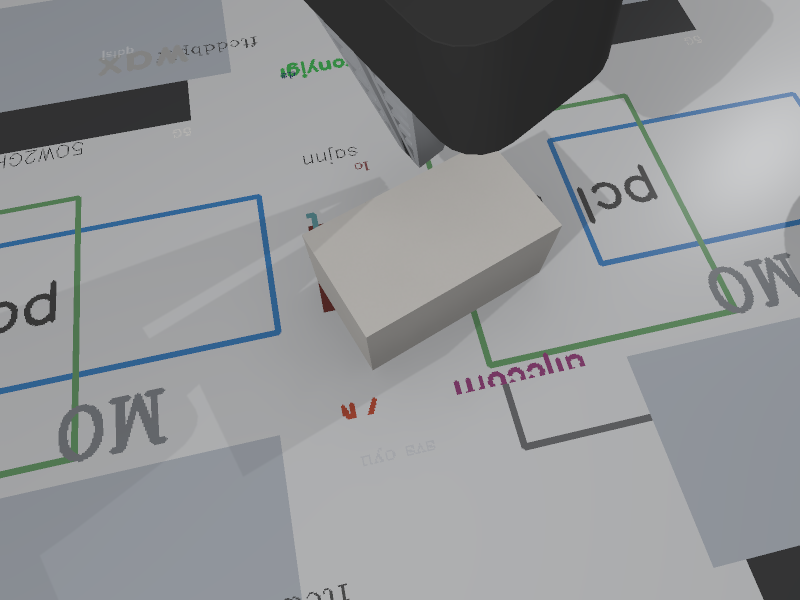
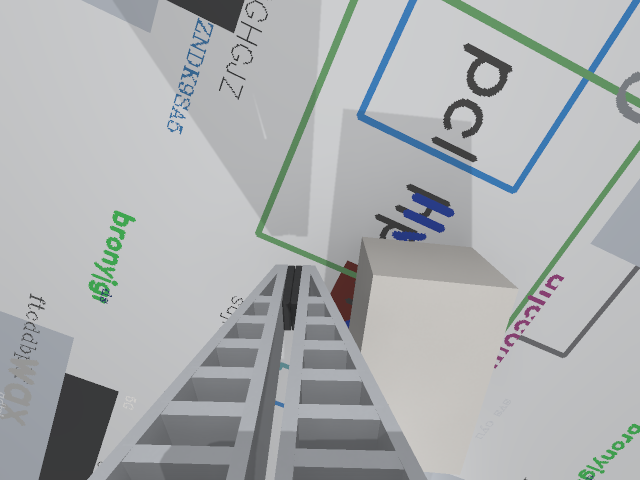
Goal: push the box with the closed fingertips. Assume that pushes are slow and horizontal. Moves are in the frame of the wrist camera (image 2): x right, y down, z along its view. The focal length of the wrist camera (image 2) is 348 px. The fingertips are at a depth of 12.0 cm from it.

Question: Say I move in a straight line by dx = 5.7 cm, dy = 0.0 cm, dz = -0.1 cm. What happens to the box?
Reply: It slides, and turns clockwise by about 55° (seen from above).

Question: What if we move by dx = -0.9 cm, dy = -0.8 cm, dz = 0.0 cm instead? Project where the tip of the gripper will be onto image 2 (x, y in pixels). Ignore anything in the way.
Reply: [270, 255]

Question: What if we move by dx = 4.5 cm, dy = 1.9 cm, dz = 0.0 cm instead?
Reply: [425, 334]

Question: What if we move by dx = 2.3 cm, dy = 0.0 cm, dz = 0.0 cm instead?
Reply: [362, 278]

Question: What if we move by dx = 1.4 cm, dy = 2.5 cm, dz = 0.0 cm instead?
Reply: [335, 350]
